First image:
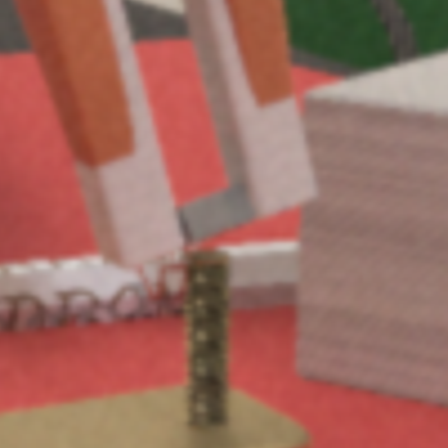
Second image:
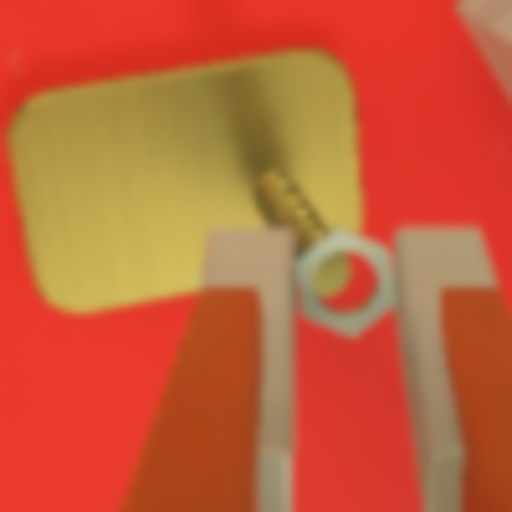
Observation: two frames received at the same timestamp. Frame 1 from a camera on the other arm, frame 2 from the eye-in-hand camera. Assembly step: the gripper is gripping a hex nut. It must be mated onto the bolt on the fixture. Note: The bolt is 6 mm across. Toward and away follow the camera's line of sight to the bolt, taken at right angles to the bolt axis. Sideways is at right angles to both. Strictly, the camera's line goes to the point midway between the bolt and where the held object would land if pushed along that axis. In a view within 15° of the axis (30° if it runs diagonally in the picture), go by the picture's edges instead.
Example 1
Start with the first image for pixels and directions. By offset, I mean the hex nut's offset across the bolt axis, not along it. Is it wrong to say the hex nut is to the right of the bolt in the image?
No
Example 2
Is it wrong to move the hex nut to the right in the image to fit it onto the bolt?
Yes
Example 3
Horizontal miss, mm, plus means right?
1.1 mm
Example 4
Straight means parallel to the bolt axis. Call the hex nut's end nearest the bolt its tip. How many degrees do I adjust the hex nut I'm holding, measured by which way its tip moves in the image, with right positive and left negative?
-21.9°
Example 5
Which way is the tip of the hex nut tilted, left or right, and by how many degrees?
Right, 21.9 degrees
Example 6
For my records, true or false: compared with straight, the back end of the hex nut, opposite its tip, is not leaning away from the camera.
False
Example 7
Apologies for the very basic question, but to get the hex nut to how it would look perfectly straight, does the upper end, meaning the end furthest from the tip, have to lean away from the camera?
No
